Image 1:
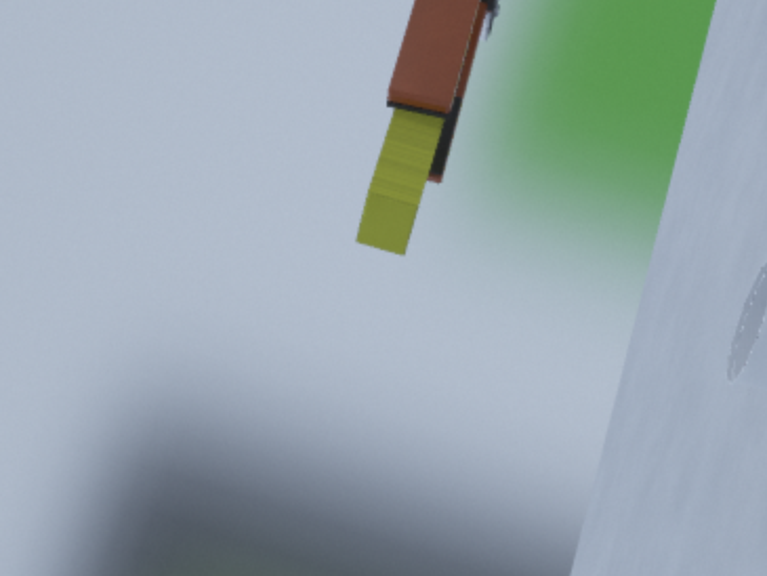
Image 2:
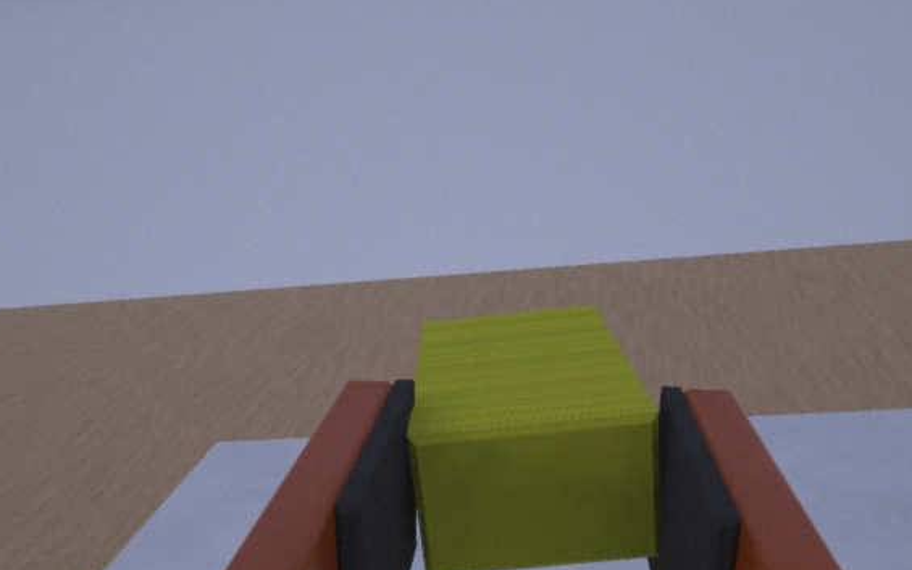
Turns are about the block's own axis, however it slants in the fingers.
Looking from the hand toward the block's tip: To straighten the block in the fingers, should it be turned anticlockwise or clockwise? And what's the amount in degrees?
Clockwise, 6.2 degrees
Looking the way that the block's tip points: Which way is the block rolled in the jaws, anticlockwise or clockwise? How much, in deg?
Anticlockwise, 6.2 degrees
